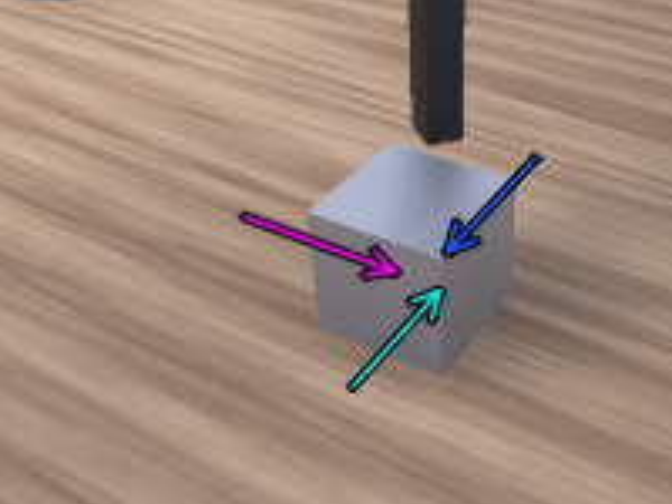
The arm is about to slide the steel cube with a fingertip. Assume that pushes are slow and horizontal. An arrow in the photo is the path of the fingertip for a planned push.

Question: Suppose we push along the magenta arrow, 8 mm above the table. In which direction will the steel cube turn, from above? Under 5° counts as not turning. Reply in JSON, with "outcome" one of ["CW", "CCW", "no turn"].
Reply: {"outcome": "no turn"}

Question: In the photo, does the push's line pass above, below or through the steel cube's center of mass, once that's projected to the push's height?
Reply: Through it

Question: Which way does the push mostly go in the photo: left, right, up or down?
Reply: right

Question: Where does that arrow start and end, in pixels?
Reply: From (244, 216) to (394, 271)
